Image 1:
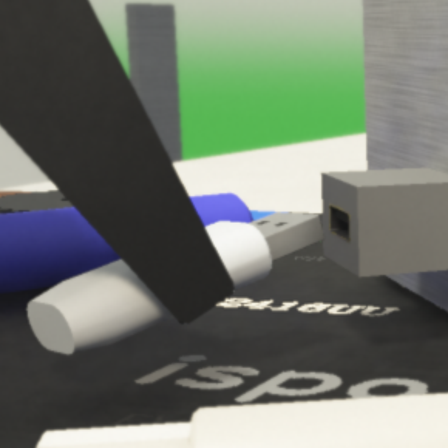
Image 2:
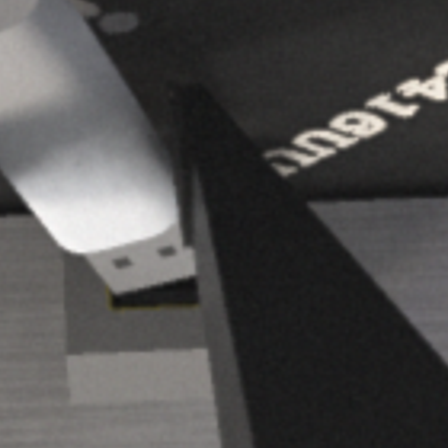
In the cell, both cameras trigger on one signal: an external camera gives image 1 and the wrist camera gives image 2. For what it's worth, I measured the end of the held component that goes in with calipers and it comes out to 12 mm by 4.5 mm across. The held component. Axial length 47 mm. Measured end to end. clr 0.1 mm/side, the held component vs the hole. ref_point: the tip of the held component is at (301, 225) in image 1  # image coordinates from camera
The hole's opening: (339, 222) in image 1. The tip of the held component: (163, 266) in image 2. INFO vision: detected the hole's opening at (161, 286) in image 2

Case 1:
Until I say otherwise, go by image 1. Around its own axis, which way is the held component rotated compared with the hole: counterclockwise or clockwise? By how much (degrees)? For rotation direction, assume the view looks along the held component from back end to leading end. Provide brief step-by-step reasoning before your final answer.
Across its leading end, its midline runs from (298, 212) to (305, 237)
Matched to the hole, that would run from (298, 212) to (304, 237)
So it's rolled about 1° counterclockwise
Final answer: counterclockwise, 1°
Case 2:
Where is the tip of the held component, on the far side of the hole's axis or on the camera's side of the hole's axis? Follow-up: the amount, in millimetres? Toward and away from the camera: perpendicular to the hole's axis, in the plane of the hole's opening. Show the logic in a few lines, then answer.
Image 1: leading end at (301, 225), hole at (339, 222)
Image 2: leading end at (163, 266), hole at (161, 286)
Let g be the gap along the axis, d the offset away from image 1's camera, and s the offset downward in image 1
s ≈ 0.0 mm
In image 1 it looks 6.4 mm out along the axis: 0.96 g + 0.26 d = 6.4
In image 2 it looks 0.0 mm across the axis (right is positive): 0.96 d - 0.28 s = 0.0
Solving: g = 6.7 mm, d = 0.0 mm
Final answer: 0.0 mm
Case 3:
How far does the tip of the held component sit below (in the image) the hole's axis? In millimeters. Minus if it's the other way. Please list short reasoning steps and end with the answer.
Leading end at (301, 225), hole at (339, 222)
Gap along the axis ≈ 6.6 mm
Pushed straight in, it lands at (339, 222)
Its miss has a component of 0.2 px down in the image
Scale that way ≈ 5.73 px/mm
Offset = 0.2 / 5.73 = 0.0 mm
Final answer: 0.0
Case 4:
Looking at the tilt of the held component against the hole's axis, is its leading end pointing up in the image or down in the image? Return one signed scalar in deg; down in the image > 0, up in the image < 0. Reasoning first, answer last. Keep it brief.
Leading end at (301, 225)
30 mm back along its center line: (149, 287)
If it were straight, that would be at (117, 236)
The difference has a component of 51.9 px down in the image
At about 6.29 px/mm, that's 51.9 / 6.29 = 8.3 mm
Its back end leans asin(8.3 / 30) = 16° that way, so its leading end points up in the image
Final answer: -16
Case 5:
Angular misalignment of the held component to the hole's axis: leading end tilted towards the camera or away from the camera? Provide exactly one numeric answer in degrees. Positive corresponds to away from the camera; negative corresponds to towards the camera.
20
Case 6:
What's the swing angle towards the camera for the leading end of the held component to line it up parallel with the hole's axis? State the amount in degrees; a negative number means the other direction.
20
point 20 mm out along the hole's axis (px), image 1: (222, 229)
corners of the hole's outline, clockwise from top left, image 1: (329, 204), (349, 213), (349, 241), (330, 230)
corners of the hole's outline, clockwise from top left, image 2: (108, 270), (212, 265), (215, 304), (110, 308)
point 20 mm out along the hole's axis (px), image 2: (165, 221)
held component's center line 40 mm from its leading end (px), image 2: (8, 51)
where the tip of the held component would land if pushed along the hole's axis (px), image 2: (161, 286)
